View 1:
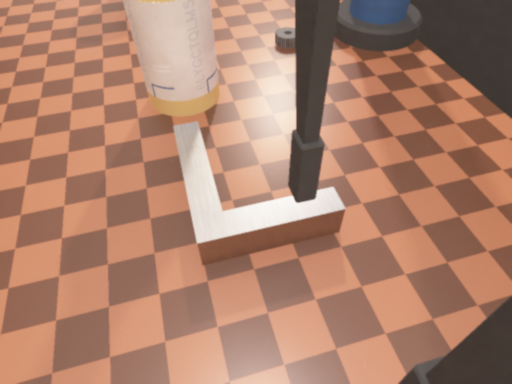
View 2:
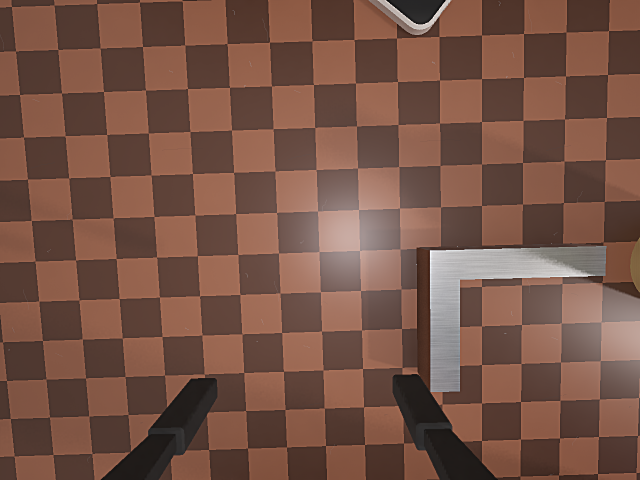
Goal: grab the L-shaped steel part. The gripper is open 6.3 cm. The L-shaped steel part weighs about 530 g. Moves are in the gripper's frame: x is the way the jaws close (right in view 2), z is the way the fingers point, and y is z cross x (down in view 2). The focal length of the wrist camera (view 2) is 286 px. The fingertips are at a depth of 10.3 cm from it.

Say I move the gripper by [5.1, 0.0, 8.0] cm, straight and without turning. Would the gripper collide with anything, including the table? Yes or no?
Yes
